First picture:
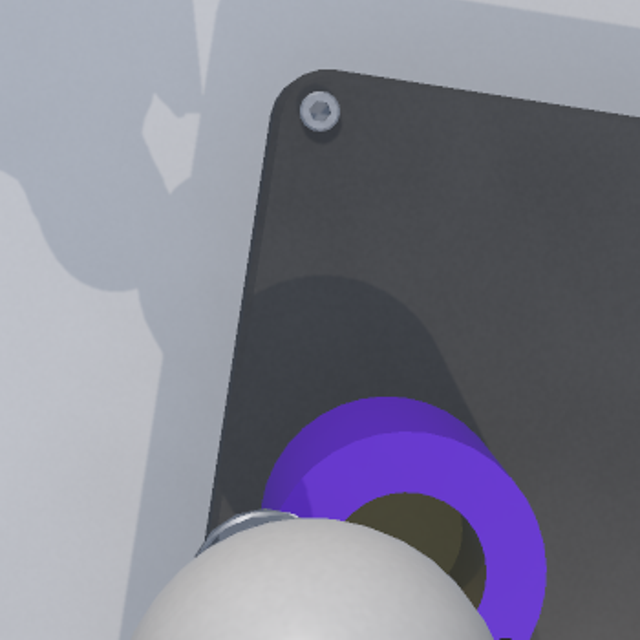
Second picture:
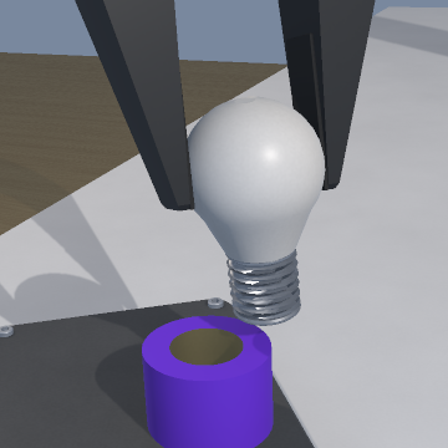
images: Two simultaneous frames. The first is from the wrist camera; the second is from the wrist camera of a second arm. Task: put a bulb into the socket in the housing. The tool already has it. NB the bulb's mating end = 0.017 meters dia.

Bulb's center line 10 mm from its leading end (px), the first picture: (275, 617)
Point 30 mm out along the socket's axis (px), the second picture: (200, 231)
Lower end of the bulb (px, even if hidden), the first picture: (264, 586)
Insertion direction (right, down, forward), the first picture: [-0.05, 0.01, 1.00]
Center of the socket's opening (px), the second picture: (206, 346)
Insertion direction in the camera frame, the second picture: [0.07, 0.94, 0.33]
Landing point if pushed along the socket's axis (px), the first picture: (263, 566)
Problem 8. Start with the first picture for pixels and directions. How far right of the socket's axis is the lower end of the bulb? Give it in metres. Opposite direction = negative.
-0.0152
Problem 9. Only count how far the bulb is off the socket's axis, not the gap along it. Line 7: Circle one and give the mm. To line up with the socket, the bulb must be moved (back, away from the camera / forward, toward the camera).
Back, away from the camera, 4.6 mm
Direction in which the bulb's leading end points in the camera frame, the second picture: [0.14, 0.92, 0.36]
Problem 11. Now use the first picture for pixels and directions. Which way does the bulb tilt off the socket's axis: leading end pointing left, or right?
Left
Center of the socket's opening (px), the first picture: (405, 573)
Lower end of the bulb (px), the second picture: (266, 309)
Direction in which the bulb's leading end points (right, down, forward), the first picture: [-0.13, 0.01, 0.99]
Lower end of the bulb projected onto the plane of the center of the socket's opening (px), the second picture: (267, 334)
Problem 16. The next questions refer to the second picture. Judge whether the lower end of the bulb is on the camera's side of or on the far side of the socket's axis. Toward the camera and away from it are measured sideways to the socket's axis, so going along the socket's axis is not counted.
Far side
